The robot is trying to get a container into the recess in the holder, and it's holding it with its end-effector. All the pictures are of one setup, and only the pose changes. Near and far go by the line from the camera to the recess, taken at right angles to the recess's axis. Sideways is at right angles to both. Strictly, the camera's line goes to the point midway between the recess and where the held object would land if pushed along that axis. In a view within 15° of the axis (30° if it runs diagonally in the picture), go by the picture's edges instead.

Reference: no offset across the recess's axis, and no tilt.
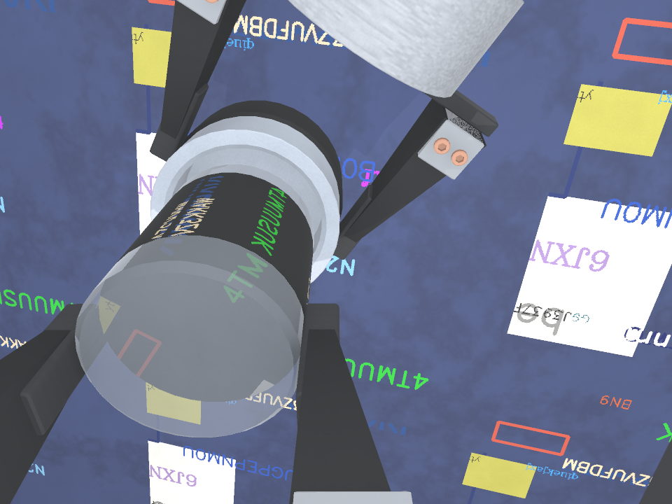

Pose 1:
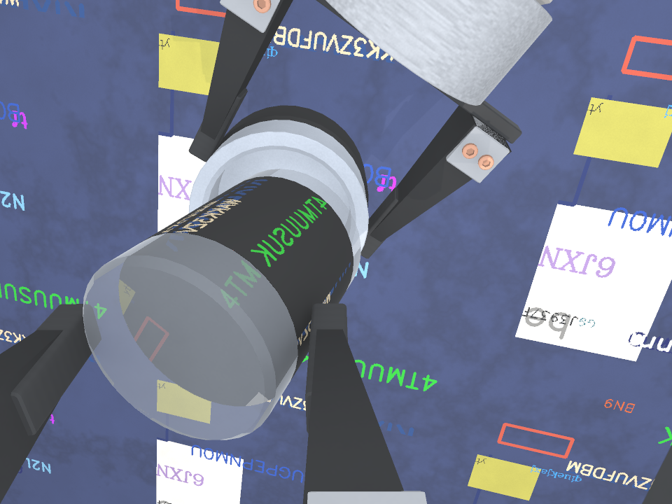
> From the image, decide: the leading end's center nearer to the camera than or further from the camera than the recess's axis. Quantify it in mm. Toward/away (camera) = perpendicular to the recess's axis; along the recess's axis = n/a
Nearer, 3.5 mm
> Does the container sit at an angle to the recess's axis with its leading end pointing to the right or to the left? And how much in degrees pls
Right, 18.3 degrees
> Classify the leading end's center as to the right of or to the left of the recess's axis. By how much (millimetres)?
Right, 6.7 mm
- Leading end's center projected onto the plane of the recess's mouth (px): [296, 218]

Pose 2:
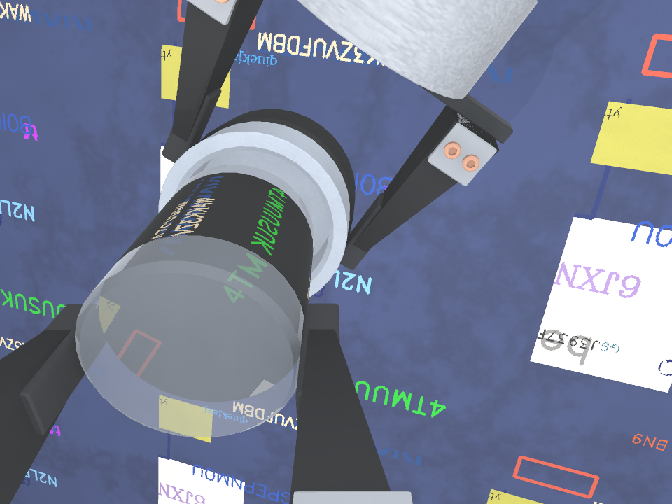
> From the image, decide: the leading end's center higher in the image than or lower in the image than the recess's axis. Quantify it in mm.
Higher, 0.1 mm
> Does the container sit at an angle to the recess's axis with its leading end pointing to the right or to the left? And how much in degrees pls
Left, 4.1 degrees
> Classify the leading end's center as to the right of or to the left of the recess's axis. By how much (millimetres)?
Left, 2.7 mm
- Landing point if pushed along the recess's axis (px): [245, 228]

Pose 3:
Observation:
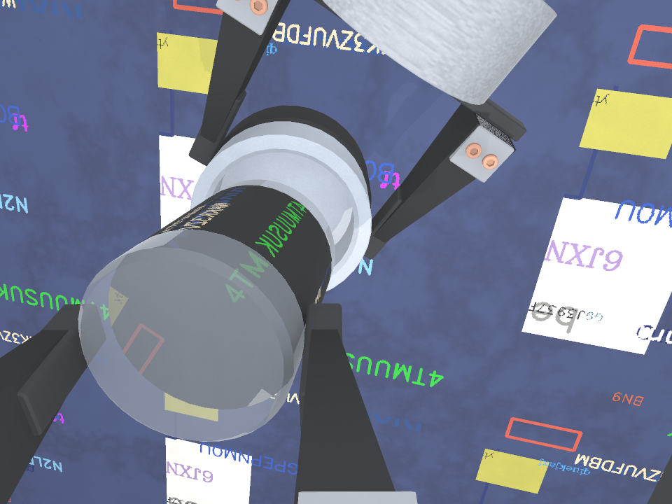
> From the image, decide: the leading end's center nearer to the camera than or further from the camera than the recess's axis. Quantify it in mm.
Further, 4.2 mm
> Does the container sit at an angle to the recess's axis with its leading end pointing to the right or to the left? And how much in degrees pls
Right, 9.5 degrees
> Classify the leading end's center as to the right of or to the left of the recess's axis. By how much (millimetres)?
Left, 3.8 mm
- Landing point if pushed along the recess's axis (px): [270, 231]

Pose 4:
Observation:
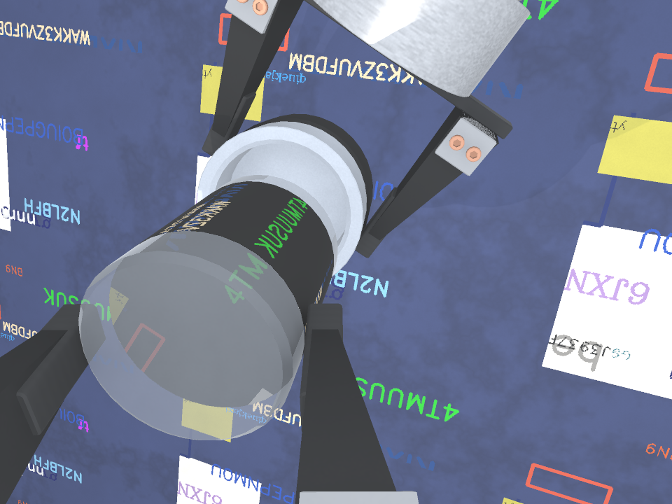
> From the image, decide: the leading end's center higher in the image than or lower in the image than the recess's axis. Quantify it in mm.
Lower, 4.1 mm
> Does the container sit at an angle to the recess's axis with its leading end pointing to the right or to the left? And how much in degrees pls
Right, 1.6 degrees
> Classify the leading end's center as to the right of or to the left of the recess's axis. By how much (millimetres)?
Right, 2.9 mm
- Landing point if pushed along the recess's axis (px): [284, 222]

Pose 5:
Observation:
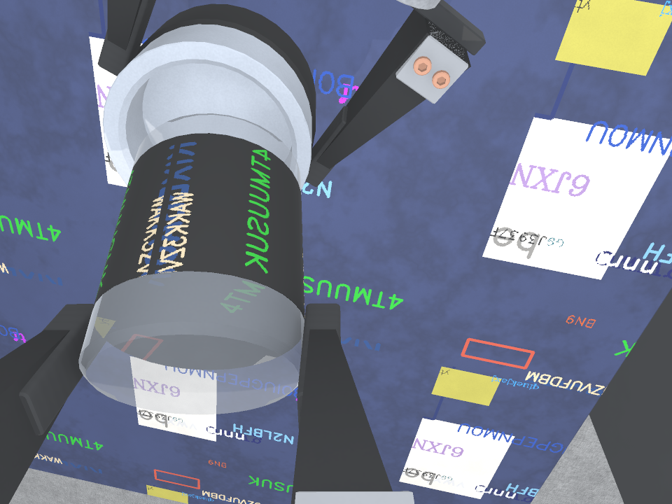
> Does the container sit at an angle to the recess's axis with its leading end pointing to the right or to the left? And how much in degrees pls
Left, 8.4 degrees
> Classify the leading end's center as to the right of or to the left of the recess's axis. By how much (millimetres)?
Right, 7.0 mm
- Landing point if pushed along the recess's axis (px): [227, 156]

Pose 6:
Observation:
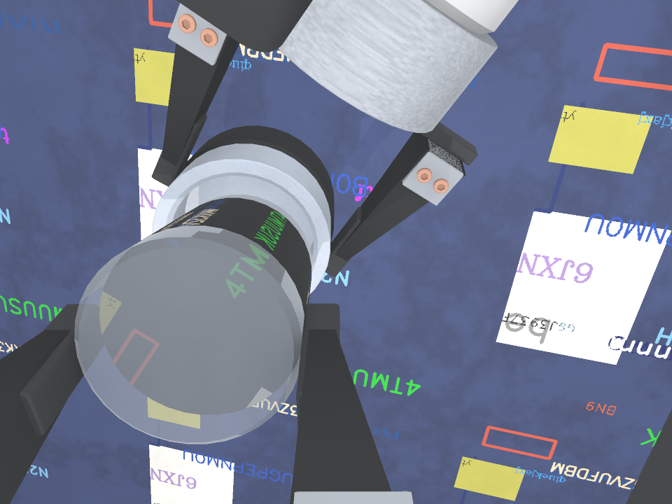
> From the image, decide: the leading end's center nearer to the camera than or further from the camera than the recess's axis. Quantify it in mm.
Nearer, 1.4 mm
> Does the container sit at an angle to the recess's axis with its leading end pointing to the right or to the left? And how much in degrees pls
Right, 4.2 degrees
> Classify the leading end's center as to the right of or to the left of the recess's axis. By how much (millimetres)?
Right, 2.7 mm
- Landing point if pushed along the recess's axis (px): [248, 245]

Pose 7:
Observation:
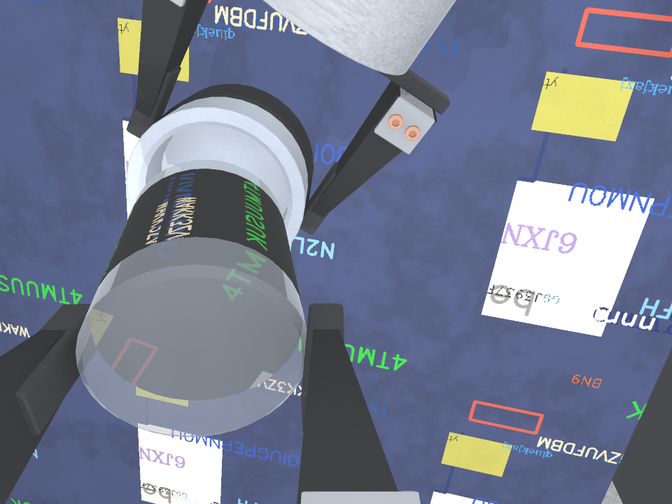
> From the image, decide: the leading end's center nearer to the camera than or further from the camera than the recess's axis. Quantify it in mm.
Further, 0.3 mm
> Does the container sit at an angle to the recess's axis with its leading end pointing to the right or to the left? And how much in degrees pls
Left, 10.3 degrees
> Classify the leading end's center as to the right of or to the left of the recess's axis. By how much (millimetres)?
Right, 4.0 mm
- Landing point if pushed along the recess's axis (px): [224, 203]
